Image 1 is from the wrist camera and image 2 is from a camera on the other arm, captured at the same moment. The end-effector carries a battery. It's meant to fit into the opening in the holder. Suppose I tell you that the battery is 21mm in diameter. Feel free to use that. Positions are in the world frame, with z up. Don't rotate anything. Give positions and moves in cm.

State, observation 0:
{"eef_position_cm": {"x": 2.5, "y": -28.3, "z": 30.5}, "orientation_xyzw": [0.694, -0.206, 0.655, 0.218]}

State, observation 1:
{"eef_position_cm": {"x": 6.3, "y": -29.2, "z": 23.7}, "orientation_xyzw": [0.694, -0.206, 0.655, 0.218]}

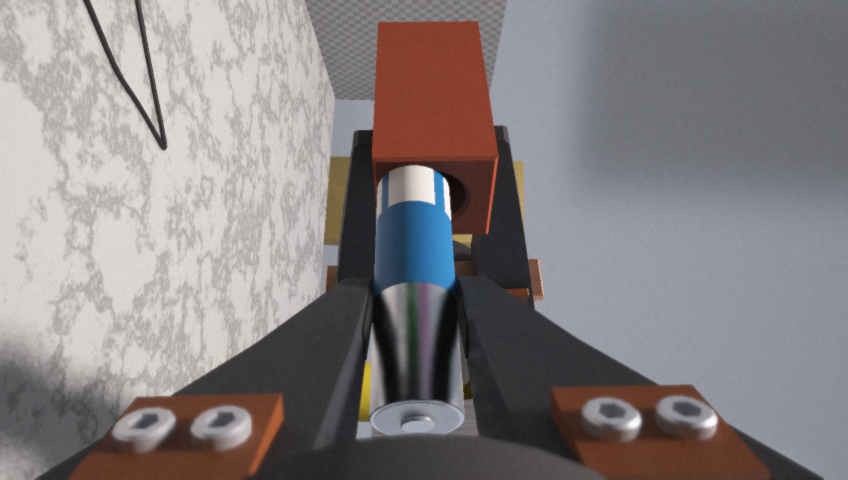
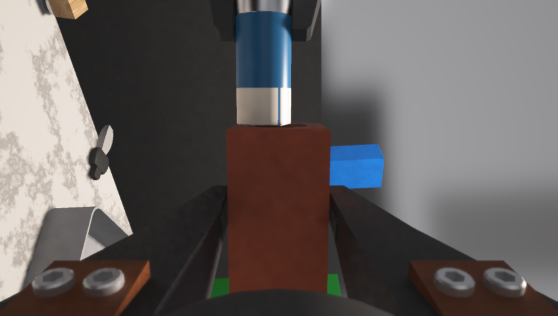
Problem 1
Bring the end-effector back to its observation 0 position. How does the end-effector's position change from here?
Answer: {"x": -3.8, "y": 0.9, "z": 6.8}
